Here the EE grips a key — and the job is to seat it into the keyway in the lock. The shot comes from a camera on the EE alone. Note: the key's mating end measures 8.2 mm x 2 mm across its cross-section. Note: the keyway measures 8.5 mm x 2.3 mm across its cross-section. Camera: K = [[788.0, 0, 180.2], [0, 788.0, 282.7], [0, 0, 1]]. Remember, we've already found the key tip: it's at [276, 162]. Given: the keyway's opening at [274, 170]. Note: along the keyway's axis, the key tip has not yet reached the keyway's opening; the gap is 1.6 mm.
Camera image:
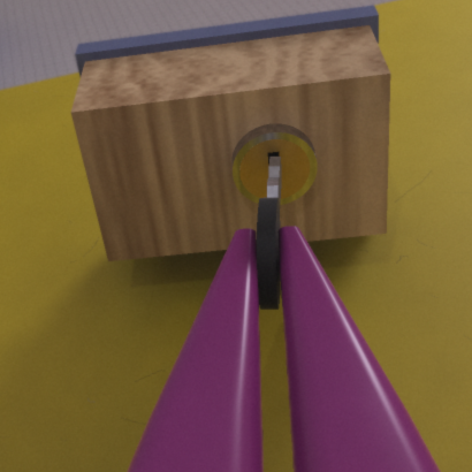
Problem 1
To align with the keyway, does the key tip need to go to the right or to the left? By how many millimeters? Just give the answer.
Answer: 0.5 mm left
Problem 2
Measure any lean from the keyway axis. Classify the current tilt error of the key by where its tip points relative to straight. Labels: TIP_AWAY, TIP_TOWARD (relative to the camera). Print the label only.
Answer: TIP_AWAY
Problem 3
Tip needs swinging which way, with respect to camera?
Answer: Toward the camera.
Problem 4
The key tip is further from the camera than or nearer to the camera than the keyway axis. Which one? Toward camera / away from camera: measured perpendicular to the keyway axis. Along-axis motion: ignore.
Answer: Nearer
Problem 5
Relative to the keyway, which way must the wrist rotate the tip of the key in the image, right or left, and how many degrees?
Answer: Left, 6 degrees
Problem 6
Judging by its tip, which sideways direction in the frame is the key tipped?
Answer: Right
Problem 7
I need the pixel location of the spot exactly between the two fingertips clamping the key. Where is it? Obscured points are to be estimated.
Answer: [267, 248]
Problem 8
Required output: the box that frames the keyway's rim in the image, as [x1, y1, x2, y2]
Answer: [267, 151, 281, 188]
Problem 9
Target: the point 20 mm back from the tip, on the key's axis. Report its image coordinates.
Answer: [272, 217]
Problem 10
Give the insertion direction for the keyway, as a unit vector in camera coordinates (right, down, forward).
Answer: [0.02, -0.63, 0.78]
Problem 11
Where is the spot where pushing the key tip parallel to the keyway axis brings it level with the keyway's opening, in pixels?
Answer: [275, 158]
